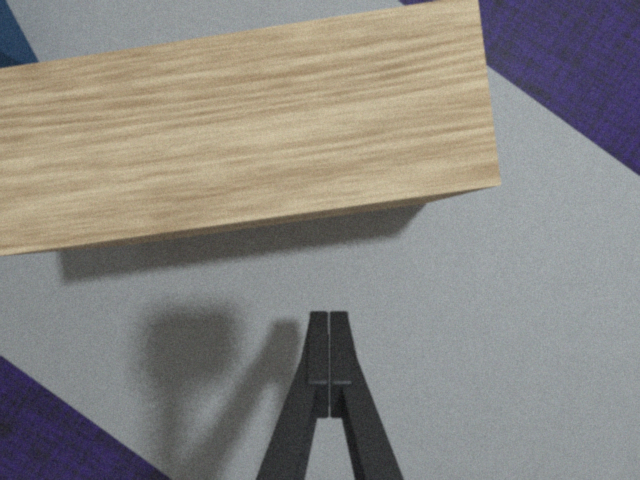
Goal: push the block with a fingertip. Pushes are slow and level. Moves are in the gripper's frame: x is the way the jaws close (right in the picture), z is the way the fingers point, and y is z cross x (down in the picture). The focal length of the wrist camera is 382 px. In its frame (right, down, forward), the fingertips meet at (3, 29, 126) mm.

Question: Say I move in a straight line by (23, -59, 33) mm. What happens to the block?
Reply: It slides, and turns counterclockwise by about 20° (seen from above).

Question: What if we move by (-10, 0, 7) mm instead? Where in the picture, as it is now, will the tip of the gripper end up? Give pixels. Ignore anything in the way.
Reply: (300, 314)

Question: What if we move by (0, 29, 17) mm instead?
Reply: (329, 351)

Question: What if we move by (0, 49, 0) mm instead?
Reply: (329, 419)

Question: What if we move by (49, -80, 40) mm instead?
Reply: (487, 45)
